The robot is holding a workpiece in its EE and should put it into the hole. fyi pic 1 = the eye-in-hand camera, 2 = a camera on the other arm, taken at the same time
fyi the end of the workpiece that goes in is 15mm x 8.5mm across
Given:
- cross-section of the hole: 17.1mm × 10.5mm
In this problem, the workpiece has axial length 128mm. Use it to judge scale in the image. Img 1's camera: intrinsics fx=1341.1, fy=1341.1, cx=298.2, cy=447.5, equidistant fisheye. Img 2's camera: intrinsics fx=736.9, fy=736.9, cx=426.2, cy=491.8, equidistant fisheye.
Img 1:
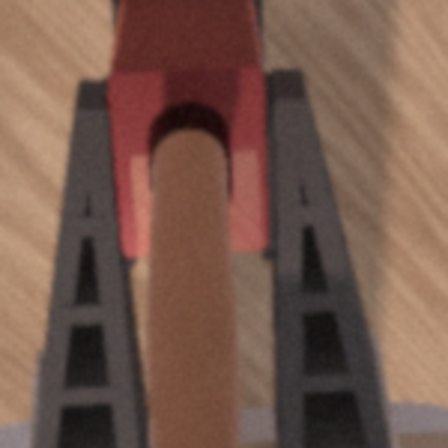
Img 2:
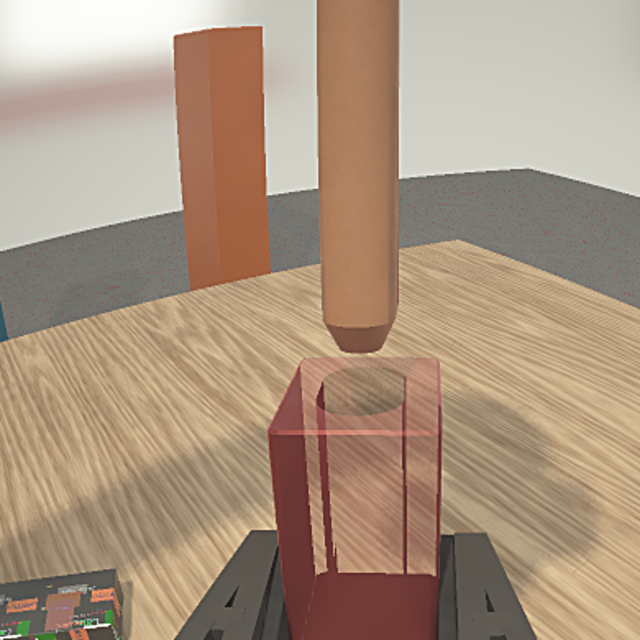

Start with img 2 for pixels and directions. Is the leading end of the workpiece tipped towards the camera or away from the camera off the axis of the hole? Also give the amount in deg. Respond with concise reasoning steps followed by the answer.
If it were straight, the workpiece would be seen about 73° from end-on
It's seen about 73° from end-on
Its back end leans 73 - 73 = 0°
So: 0 deg
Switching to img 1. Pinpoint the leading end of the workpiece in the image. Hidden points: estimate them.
x=190, y=175
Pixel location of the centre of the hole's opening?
x=190, y=164
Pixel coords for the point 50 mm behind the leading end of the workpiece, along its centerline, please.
x=194, y=404
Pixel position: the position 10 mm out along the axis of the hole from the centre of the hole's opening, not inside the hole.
x=190, y=198
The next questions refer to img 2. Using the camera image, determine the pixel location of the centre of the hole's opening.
x=362, y=388
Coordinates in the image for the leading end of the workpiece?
x=362, y=342
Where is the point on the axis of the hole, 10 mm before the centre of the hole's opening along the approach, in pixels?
x=360, y=309
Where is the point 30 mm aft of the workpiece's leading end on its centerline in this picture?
x=359, y=89
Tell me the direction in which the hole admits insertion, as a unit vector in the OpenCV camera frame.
[-0.01, 0.88, 0.48]
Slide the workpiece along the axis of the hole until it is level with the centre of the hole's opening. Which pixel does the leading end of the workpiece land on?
x=363, y=386
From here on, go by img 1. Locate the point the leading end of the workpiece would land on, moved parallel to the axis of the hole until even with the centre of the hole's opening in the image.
x=190, y=157
